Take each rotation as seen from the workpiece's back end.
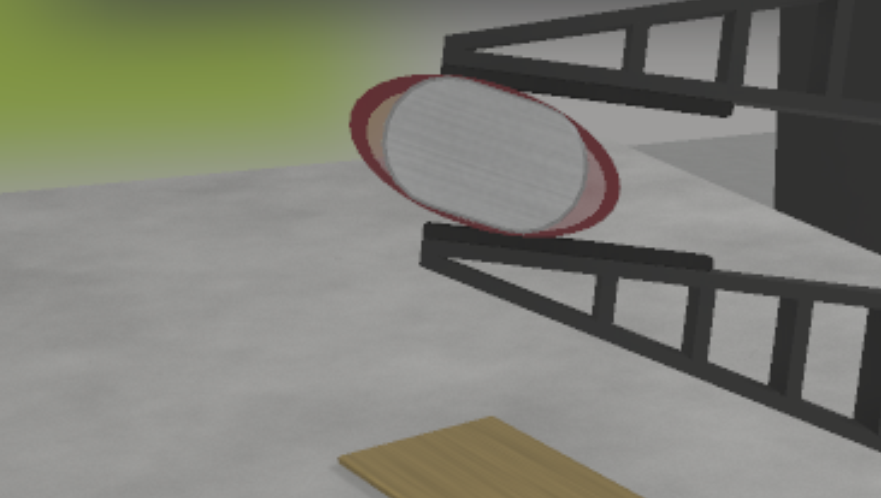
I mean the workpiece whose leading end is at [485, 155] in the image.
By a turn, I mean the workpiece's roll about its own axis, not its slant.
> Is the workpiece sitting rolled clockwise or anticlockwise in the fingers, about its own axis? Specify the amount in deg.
11° anticlockwise

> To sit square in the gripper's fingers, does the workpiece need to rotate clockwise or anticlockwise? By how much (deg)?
11° clockwise
